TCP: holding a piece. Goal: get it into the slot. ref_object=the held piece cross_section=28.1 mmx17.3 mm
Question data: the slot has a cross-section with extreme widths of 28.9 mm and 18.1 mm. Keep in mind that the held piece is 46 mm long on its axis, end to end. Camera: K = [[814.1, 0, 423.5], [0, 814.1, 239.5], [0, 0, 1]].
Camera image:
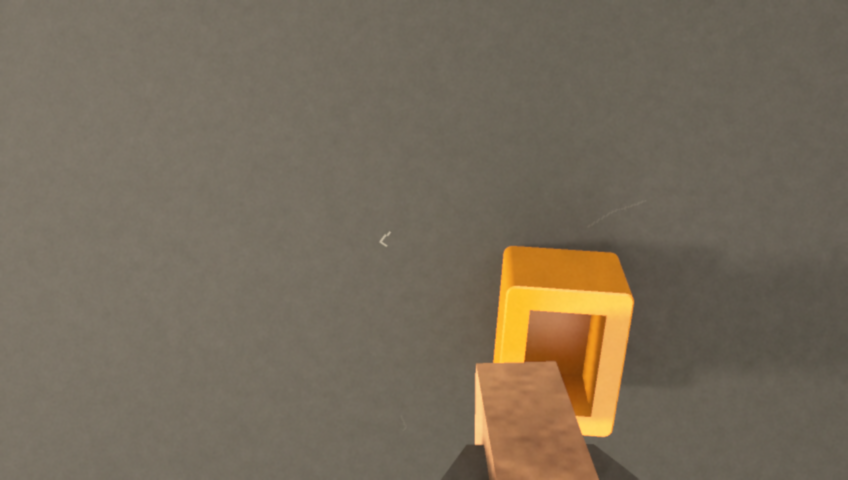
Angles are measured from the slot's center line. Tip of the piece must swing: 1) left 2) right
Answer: 2
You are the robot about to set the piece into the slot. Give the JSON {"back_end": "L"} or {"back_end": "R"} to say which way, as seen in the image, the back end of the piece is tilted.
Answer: {"back_end": "R"}
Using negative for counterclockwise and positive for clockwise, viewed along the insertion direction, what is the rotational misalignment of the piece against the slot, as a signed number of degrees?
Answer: -3°
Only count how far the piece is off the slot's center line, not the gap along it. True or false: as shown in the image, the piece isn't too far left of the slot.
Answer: False
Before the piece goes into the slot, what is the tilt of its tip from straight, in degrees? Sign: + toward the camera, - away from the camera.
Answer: -2°
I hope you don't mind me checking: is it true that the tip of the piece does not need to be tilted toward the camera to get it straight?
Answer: No
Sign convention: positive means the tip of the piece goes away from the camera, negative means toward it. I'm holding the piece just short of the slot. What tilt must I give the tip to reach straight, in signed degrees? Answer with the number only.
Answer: -2
